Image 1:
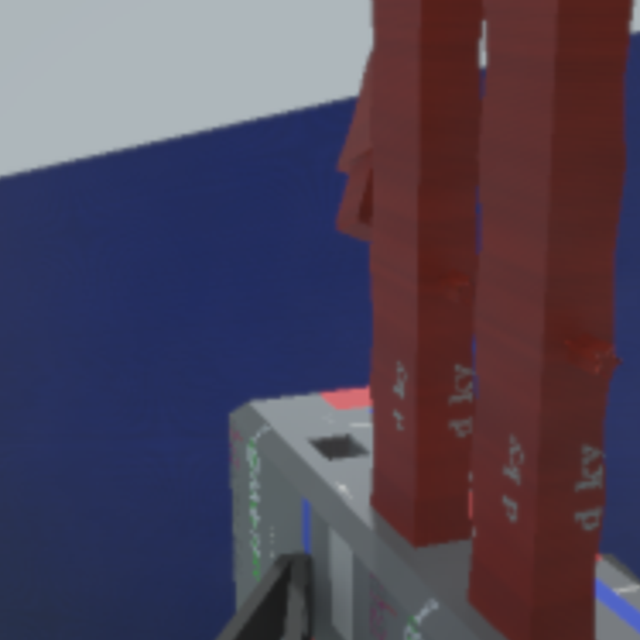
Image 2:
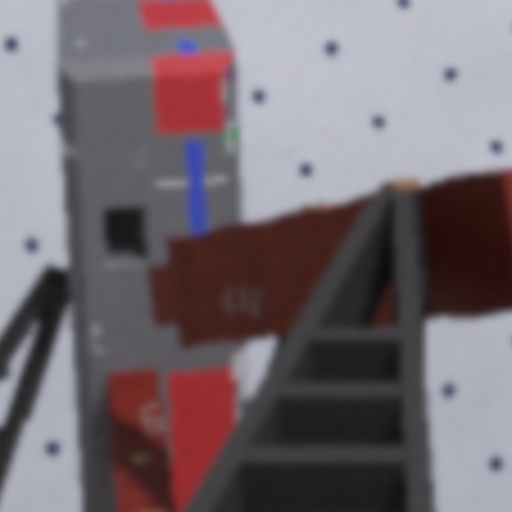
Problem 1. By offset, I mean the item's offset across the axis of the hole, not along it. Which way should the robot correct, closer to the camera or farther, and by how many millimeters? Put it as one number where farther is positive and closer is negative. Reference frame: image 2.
+1 mm

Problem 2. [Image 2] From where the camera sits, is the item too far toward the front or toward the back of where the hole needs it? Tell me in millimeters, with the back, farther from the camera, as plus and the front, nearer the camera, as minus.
-1 mm

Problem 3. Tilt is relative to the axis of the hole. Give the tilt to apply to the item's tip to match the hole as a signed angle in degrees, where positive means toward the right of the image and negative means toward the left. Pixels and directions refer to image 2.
+26°

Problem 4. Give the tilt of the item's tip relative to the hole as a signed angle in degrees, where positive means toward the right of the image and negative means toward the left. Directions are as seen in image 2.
-26°

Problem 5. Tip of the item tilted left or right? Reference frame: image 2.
Left

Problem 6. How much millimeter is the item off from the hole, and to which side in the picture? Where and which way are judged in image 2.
4 mm to the right

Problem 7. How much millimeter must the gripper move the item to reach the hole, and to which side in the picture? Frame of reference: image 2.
4 mm to the left

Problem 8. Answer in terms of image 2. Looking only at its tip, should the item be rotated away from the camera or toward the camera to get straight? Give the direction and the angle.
Toward the camera, 20°

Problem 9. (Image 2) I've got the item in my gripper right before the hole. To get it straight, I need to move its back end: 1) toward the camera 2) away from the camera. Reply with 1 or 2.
2

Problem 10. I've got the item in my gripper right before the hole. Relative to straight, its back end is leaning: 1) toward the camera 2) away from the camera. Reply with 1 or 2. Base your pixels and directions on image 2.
1

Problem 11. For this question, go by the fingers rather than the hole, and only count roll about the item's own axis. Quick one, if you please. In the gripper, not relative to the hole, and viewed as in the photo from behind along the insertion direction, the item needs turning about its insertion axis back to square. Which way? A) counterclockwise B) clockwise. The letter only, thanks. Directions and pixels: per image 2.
B

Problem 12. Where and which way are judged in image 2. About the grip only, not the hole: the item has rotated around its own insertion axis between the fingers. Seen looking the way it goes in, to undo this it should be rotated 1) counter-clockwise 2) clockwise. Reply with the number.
2

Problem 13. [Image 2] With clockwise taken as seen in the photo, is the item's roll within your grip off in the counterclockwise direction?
Yes
